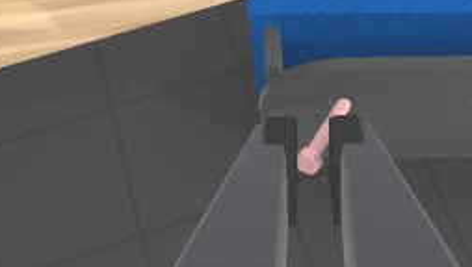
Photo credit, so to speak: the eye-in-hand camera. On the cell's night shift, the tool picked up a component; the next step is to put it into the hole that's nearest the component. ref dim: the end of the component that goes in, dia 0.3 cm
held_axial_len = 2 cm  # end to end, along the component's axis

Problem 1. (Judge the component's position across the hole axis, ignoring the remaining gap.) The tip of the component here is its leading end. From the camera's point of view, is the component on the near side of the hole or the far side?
The near side.

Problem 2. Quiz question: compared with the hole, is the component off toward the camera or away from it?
Toward it

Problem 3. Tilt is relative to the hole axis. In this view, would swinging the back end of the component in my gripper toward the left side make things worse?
Yes

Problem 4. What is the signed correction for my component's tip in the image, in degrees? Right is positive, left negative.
-23.2°

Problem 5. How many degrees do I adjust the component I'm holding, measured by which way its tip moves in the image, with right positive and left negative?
-23.2°

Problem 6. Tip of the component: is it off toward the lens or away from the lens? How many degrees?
Away from the lens, 25.3°

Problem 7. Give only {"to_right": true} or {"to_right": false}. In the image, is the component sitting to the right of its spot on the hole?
{"to_right": true}

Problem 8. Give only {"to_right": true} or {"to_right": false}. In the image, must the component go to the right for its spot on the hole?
{"to_right": false}
